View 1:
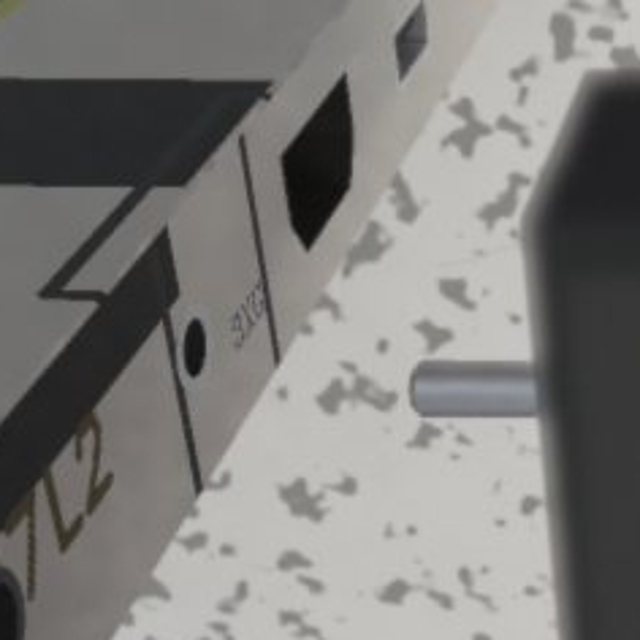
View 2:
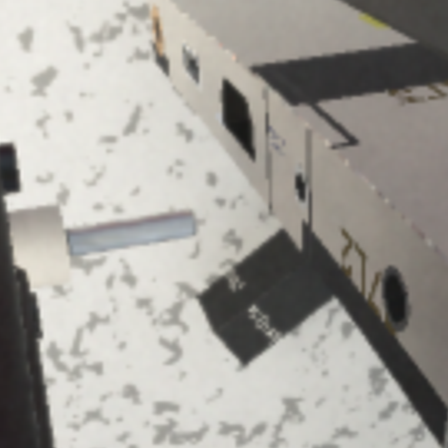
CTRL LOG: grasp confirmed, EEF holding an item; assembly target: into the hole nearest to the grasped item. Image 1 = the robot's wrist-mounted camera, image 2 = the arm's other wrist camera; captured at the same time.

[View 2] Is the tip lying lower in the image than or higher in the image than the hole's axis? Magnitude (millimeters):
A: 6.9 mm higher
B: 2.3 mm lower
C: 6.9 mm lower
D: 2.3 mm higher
B
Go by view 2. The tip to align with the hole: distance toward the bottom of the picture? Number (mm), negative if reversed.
-2.3
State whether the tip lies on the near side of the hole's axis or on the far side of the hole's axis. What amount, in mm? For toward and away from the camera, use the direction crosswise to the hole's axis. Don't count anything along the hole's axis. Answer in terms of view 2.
Near side, 4.8 mm
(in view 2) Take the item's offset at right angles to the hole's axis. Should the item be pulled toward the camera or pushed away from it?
pushed
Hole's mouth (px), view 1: (194, 347)
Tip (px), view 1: (413, 388)
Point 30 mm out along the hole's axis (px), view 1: (608, 351)
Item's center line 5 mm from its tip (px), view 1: (485, 388)
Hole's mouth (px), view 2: (300, 187)
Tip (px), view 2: (195, 221)
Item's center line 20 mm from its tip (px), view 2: (50, 245)
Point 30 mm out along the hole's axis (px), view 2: (97, 221)
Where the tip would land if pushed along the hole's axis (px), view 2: (313, 201)
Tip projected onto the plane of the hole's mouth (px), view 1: (168, 386)
